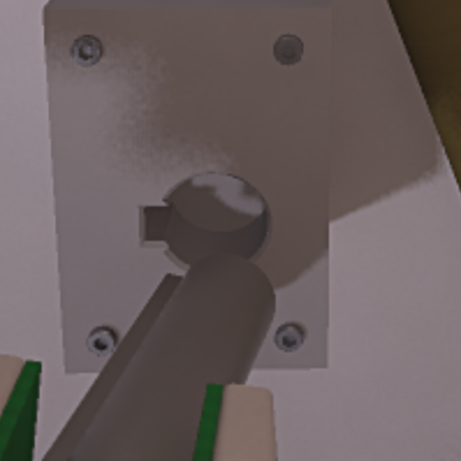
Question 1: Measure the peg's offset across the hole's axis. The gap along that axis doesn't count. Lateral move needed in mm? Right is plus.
-3.4 mm

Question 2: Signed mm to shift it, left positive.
3.4 mm

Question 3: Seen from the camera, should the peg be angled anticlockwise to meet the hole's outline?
Yes

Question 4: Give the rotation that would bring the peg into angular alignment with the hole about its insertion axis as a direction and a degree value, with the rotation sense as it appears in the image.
anticlockwise 8 deg

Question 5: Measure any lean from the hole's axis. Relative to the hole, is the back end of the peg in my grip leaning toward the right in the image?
No

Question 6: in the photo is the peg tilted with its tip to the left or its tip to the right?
right

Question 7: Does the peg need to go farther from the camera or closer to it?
Closer to the camera, by 5.6 mm.

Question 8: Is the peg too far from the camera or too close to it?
Too far from the camera, by 5.6 mm.
